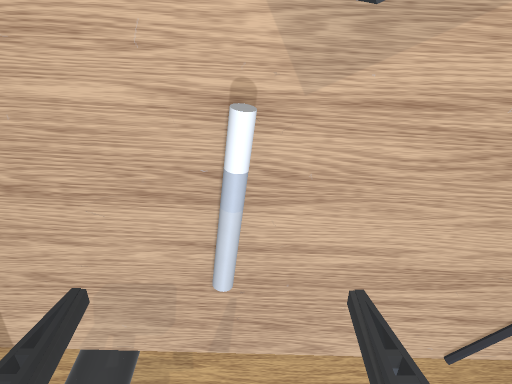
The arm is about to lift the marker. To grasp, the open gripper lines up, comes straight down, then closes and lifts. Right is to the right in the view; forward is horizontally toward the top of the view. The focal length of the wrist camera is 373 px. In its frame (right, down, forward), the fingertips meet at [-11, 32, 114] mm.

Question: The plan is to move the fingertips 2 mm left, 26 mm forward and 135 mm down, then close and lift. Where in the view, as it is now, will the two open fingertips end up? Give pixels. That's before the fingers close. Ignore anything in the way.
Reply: [164, 93] and [298, 95]

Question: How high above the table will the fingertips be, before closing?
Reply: 4 mm

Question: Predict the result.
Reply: The fingers miss it, and close on air.
